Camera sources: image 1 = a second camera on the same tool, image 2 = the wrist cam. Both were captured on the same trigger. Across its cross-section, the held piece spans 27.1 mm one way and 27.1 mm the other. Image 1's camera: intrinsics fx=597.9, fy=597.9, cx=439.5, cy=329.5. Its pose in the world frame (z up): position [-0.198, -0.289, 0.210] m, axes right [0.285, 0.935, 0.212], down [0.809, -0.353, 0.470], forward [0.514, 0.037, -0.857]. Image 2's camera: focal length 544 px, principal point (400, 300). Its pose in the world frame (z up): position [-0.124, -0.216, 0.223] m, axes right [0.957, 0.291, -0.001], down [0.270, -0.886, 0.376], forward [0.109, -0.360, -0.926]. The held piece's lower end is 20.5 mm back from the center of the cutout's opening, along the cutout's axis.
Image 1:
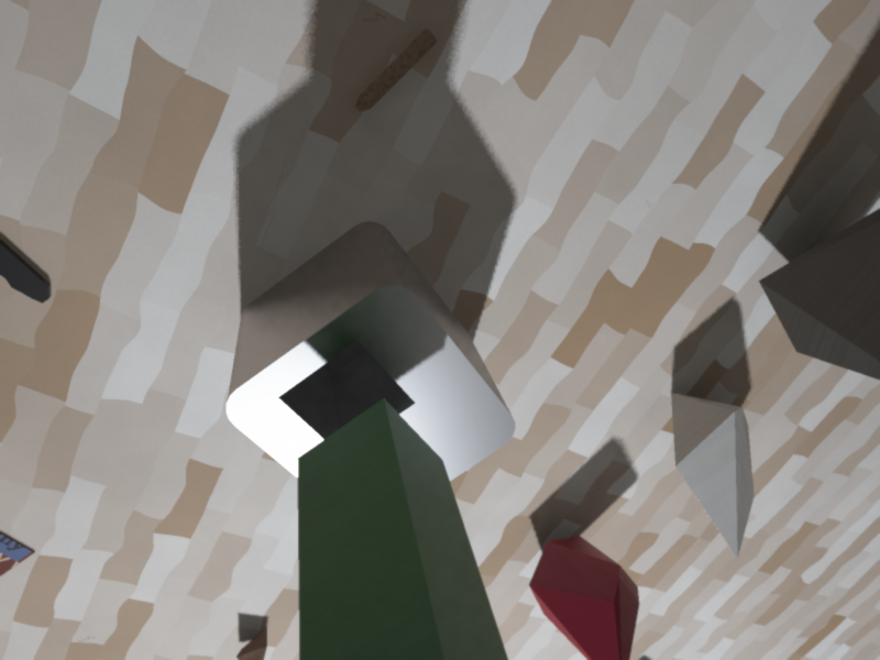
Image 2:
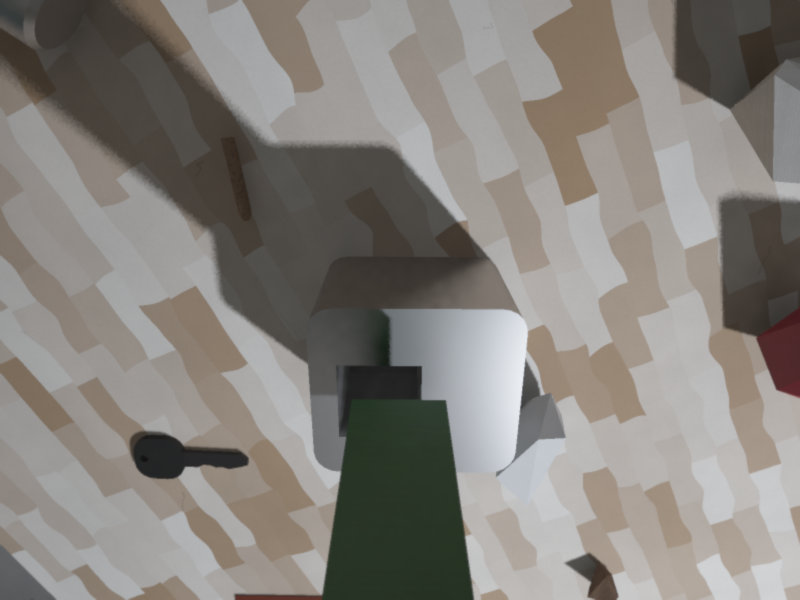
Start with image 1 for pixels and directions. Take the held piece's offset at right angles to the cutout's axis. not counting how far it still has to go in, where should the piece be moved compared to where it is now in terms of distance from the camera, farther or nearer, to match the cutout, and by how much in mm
nearer, 5 mm

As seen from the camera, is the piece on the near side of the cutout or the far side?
far

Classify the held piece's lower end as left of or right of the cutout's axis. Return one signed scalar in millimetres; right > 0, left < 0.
4

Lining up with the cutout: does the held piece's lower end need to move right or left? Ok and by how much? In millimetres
4 mm left

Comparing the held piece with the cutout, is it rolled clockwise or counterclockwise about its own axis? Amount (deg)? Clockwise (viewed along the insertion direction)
0°

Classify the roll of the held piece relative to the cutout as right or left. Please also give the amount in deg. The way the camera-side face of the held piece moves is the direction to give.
0°
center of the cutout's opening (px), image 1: (348, 400)
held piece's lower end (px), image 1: (372, 459)
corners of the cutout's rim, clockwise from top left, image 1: (277, 397), (358, 340), (415, 403), (340, 454)
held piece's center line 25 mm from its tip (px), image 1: (385, 531)
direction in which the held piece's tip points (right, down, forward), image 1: [-0.21, -0.47, 0.86]
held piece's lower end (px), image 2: (398, 438)
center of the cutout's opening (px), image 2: (379, 402)
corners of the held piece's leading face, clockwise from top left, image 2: (351, 399), (446, 399), (442, 475), (354, 475)
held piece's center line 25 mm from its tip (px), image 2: (398, 498)
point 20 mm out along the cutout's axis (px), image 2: (377, 439)
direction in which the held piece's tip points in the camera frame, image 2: [0.00, -0.38, 0.93]
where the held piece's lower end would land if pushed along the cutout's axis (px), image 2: (398, 400)
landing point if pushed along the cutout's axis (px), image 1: (364, 412)

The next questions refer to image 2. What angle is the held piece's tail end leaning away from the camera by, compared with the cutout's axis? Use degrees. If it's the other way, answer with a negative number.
0

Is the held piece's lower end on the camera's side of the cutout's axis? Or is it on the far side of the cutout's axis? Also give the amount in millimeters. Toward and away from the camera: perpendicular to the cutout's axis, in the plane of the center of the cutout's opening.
1 mm to the camera's side

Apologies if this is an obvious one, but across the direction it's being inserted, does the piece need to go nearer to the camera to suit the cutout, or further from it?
further

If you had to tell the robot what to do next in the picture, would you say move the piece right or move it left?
I'd say move it left.

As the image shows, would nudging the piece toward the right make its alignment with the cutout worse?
Yes
